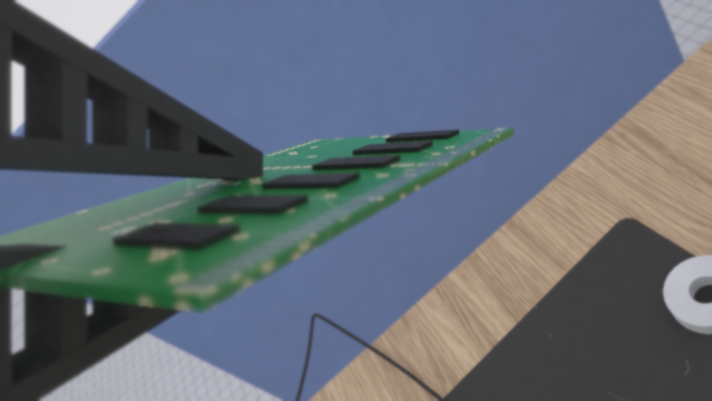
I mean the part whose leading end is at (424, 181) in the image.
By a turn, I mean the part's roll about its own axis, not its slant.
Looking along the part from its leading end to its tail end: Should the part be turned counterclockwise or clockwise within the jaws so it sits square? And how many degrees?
15° clockwise

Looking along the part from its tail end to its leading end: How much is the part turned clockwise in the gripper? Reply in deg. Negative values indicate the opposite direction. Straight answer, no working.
15

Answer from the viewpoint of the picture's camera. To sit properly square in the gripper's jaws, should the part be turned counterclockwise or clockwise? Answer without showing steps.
clockwise

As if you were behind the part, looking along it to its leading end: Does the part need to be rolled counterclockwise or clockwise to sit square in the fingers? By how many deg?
15° counterclockwise
